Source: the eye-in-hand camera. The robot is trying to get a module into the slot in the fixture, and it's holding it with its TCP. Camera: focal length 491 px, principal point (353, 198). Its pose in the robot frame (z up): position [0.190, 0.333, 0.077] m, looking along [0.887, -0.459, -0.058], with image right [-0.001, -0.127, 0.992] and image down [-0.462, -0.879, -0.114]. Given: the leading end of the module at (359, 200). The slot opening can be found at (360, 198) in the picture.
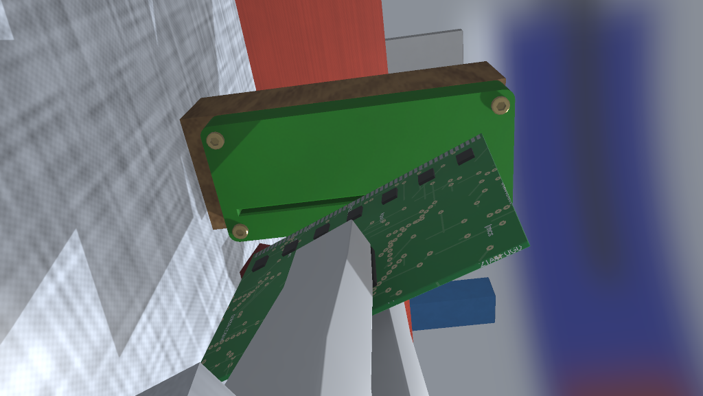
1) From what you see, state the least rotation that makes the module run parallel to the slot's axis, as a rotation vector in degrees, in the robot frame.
[0, 5, 1]

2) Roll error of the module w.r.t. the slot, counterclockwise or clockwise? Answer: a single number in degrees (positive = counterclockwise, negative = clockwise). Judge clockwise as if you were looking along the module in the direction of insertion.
25

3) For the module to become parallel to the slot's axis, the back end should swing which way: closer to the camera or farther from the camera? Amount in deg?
Farther, 1°

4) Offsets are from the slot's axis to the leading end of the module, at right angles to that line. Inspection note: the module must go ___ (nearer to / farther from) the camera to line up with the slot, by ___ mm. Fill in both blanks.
Farther from, 6.7 mm

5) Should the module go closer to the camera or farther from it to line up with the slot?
Farther

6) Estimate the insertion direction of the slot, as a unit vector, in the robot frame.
[1.00, 0.00, 0.00]

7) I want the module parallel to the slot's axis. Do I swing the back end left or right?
Right

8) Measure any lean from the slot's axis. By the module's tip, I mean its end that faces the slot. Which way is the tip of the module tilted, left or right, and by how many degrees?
Right, 5 degrees

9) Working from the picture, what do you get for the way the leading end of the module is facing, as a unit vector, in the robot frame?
[1.00, -0.02, 0.09]

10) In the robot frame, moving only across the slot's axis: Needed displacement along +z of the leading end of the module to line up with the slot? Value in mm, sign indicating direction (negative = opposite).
-0.2

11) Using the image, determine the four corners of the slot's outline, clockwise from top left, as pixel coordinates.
(243, 209), (479, 182), (479, 187), (244, 214)

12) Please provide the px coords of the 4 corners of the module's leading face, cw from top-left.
(259, 251), (474, 136), (476, 140), (261, 254)

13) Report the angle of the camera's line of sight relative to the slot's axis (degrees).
28°

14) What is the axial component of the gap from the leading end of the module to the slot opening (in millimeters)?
14.1 mm

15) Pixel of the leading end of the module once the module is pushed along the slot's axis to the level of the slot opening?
(358, 183)

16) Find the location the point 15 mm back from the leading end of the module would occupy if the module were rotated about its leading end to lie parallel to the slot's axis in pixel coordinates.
(359, 220)
